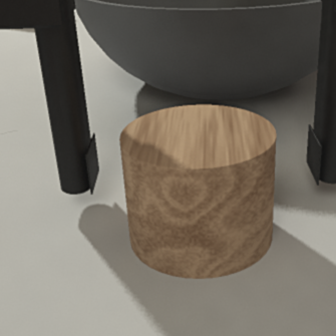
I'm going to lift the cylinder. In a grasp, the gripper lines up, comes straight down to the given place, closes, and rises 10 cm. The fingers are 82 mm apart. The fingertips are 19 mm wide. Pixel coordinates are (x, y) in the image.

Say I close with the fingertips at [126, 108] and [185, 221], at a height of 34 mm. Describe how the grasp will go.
It's held firmly, and lifts cleanly.
